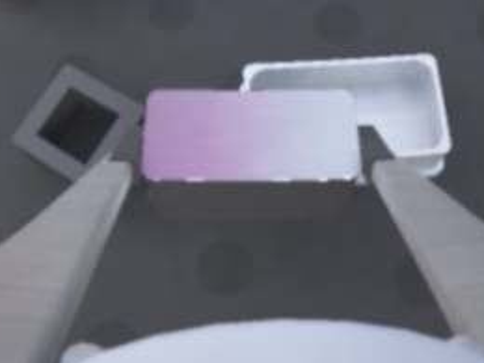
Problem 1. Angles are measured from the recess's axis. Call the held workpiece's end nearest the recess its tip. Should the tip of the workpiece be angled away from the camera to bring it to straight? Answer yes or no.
yes
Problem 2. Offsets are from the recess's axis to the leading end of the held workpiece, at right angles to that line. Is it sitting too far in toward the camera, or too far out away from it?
Too far in toward the camera
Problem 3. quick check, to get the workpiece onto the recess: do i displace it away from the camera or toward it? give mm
away from the camera, 29 mm
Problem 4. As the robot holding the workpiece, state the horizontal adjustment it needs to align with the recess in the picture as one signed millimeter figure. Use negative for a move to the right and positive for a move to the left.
-26 mm
